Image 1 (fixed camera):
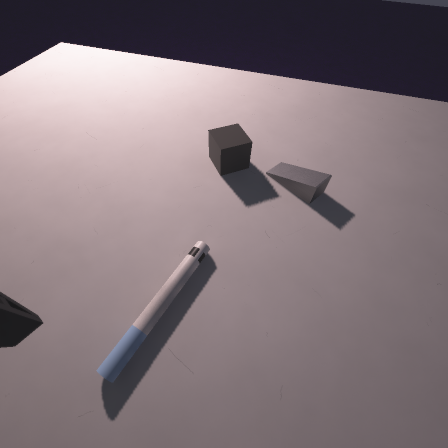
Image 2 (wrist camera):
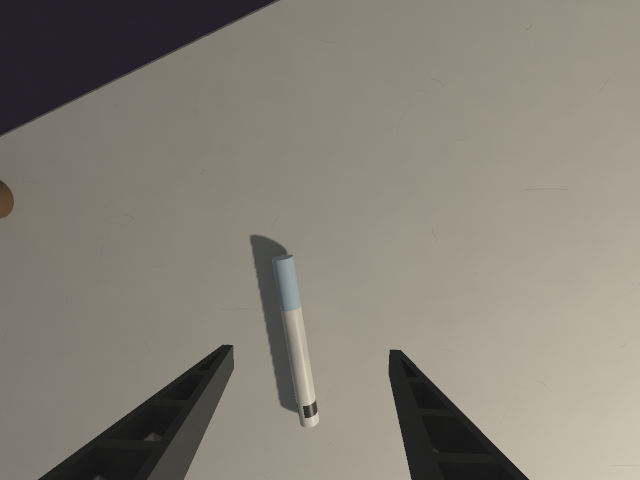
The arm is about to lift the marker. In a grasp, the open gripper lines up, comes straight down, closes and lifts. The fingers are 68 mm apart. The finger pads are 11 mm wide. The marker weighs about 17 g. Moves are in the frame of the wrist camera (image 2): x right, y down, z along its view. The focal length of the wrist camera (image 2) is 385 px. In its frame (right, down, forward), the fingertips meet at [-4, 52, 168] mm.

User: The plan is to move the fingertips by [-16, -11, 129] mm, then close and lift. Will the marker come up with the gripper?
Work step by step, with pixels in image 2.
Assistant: Open fingertips: [250, 292] and [337, 294]
Their height above the table: 6 mm
Way in: clear.
The fingers overlap it by 10 mm from their tips.
Width at the pads: 16 mm
Once gripped, the pads press on it head-on.
Weight: about 17 g
Center of mass: [296, 342], 40 mm horizontally from the middle of where it's gripped
The pads can hold that.
Answer: Yes
